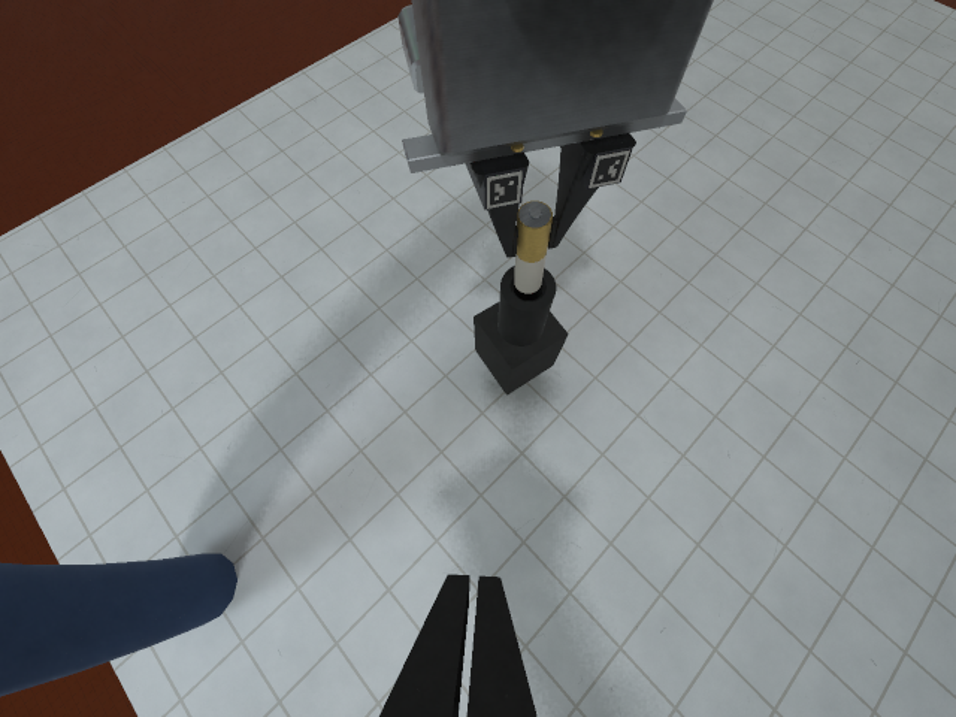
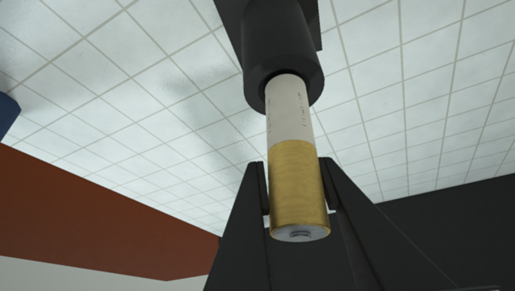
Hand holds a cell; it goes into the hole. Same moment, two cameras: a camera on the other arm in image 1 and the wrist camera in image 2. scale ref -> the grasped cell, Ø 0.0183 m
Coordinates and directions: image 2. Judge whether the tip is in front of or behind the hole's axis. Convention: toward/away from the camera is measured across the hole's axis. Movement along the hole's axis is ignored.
In front

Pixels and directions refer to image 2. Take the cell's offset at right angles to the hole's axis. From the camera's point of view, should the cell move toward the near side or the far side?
Toward the far side.

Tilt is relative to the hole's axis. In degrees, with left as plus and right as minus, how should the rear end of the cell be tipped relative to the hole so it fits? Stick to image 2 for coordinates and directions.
-3°

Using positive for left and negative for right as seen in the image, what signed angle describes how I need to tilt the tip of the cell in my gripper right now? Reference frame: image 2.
3°
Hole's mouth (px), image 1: (528, 286)
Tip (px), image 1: (527, 282)
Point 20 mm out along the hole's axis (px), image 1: (531, 269)
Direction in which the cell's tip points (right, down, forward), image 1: [0.05, 0.34, 0.94]
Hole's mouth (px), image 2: (283, 89)
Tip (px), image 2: (285, 89)
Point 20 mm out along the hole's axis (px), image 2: (289, 121)
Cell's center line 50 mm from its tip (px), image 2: (295, 189)
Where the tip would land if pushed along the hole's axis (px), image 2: (284, 86)
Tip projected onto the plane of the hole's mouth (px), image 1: (527, 283)

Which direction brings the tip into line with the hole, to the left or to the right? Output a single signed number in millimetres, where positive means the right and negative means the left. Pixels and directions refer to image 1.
1
